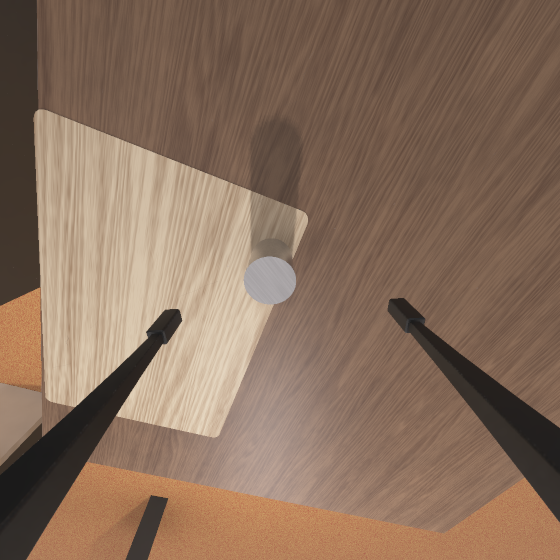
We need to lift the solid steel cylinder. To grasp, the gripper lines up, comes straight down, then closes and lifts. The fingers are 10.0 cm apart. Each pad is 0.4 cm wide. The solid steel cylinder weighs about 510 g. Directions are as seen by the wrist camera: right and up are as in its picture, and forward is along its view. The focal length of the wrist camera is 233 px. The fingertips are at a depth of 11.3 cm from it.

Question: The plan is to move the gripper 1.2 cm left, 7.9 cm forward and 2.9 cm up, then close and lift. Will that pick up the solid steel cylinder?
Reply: Yes.

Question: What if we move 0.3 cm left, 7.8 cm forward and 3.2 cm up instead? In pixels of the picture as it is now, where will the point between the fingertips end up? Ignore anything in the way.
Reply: (278, 258)

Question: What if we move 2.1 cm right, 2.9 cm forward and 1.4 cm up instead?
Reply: (316, 281)
